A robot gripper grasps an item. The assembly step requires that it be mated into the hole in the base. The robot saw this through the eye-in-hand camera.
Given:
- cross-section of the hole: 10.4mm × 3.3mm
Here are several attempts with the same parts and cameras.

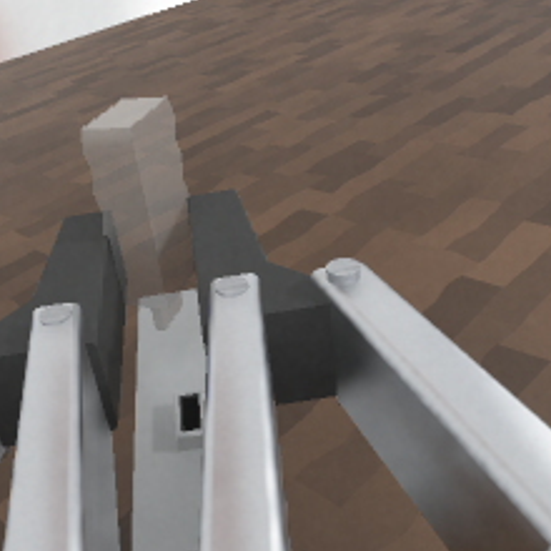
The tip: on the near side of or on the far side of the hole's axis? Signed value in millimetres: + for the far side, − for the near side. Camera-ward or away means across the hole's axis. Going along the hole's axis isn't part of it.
-0.4
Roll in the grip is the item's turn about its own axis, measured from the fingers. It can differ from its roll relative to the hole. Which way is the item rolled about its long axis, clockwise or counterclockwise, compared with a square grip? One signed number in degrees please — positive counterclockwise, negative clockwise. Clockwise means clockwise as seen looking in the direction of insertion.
-25
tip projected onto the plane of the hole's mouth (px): [190, 413]

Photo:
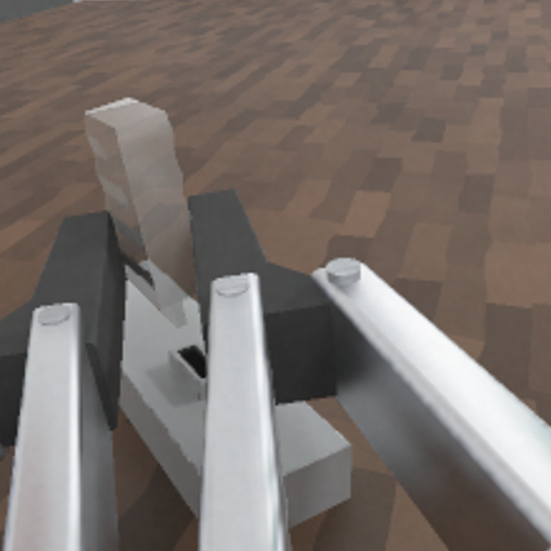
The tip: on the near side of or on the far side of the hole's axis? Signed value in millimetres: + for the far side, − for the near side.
-1.5
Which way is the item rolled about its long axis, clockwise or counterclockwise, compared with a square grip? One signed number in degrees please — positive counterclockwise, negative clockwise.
+26
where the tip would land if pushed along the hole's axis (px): [177, 367]

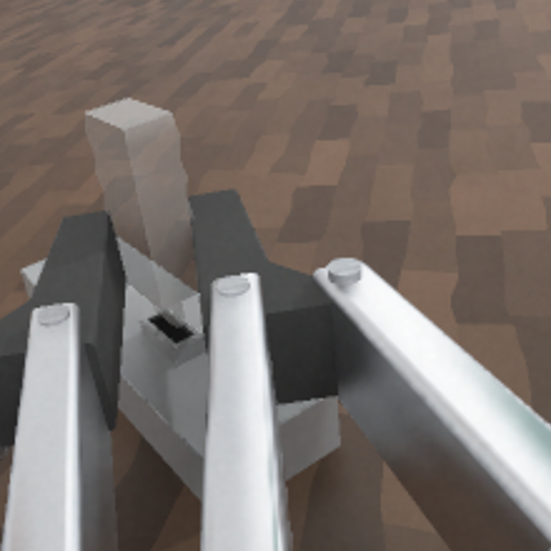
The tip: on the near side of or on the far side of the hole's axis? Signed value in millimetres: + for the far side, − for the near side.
-0.3
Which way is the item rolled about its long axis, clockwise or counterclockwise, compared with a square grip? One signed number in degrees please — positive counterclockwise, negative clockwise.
+30
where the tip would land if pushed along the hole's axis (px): [171, 327]

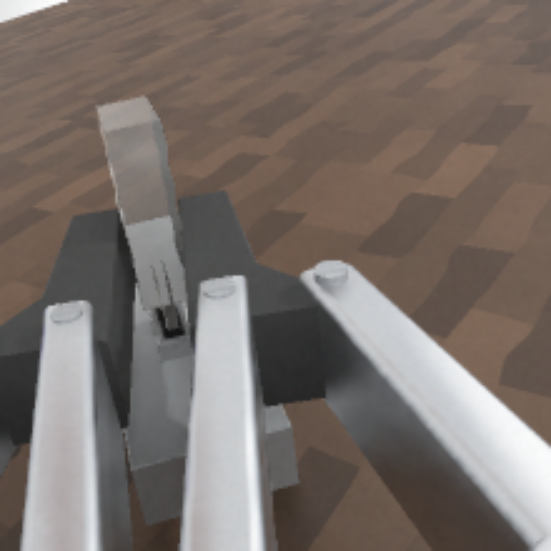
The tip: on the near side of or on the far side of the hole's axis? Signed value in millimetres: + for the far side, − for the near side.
-0.3
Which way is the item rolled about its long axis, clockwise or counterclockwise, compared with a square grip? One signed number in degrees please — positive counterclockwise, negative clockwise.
+9
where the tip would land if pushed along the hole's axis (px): [170, 321]

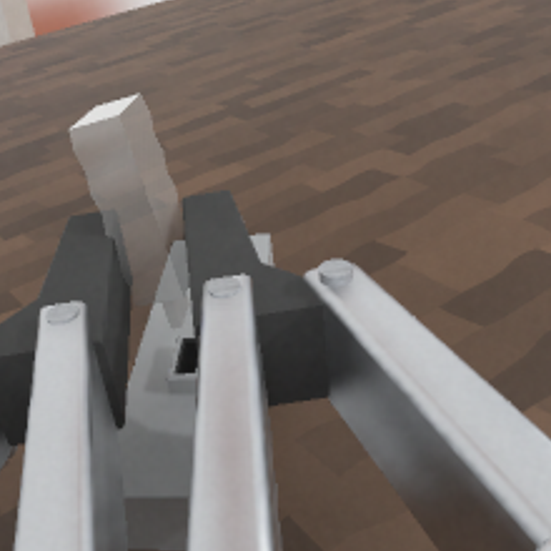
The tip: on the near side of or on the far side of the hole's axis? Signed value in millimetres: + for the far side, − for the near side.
+0.2
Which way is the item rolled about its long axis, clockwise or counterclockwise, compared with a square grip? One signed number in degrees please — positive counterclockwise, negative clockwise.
-12
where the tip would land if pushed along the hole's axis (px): [188, 354]

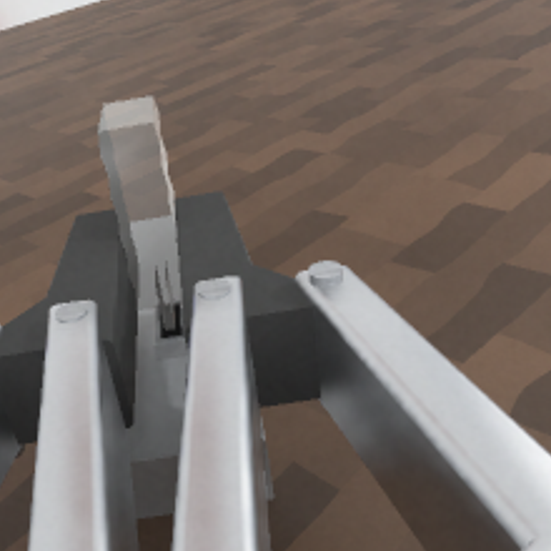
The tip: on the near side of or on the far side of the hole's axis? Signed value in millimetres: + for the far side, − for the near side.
0.0
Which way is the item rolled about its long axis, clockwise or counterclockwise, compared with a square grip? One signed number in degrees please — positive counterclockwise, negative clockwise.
0
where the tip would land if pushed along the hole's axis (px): [170, 320]
